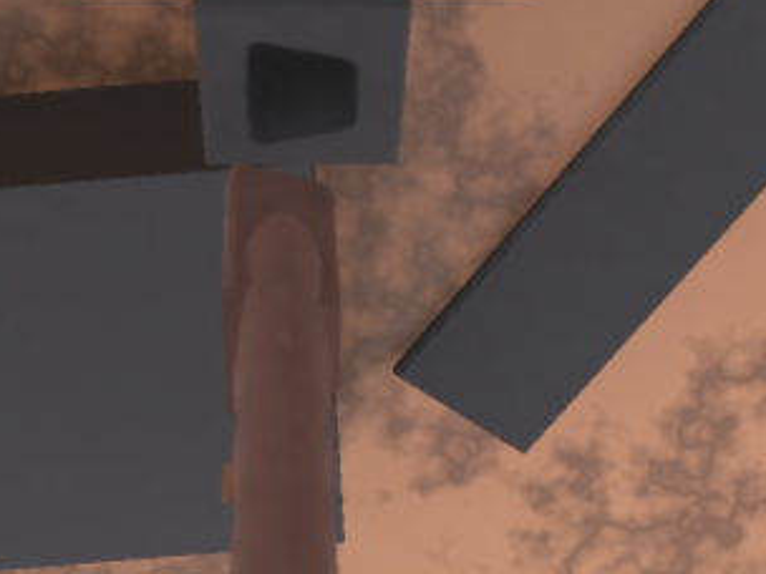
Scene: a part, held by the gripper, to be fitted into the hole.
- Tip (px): x=281, y=225
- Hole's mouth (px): x=302, y=95
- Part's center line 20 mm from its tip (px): x=283, y=506
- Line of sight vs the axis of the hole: 56 degrees
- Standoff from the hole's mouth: 7 mm
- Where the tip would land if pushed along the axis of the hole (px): x=282, y=133
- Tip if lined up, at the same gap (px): x=302, y=189

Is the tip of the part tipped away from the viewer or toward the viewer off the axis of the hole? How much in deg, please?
Away, 15 degrees

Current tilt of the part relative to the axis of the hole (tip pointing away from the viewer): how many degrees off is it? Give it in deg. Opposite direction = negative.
15

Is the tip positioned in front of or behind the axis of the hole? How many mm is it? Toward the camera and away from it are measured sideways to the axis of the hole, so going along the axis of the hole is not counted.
Behind, 5 mm

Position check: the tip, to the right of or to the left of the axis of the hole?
Left
